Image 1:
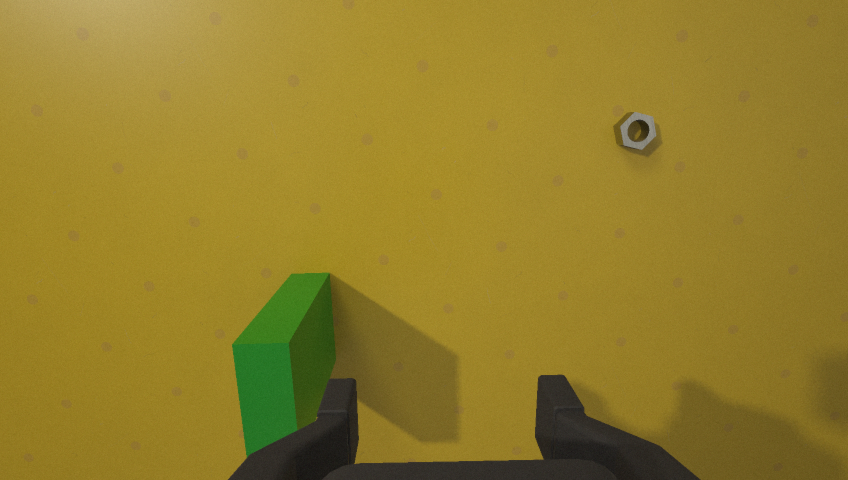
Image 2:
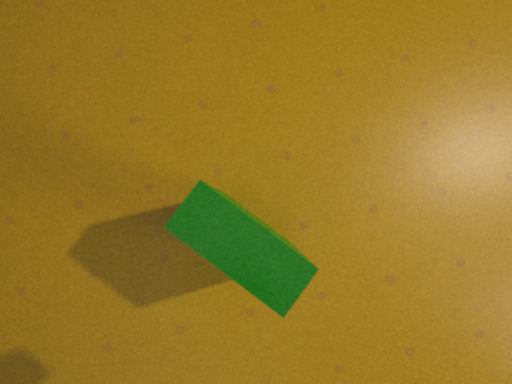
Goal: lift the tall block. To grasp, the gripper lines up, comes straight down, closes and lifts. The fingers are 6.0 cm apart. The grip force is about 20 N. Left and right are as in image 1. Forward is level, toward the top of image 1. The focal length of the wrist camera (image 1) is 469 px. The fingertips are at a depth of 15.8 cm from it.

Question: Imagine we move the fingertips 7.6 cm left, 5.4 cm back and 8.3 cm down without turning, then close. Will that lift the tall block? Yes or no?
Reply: Yes

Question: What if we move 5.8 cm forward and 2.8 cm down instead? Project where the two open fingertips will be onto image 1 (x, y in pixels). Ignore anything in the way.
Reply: (361, 223) and (525, 221)

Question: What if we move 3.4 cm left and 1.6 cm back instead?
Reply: (258, 453) and (433, 449)

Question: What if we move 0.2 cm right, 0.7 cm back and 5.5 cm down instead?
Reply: (376, 353) and (508, 351)

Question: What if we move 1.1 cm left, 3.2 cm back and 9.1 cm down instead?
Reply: (358, 364) and (469, 363)

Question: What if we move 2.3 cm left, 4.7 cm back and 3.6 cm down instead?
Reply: (316, 460) and (455, 457)

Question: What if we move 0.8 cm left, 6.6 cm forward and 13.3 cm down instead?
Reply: (366, 173) and (470, 172)

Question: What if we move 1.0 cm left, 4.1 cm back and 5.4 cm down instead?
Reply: (352, 421) and (481, 419)
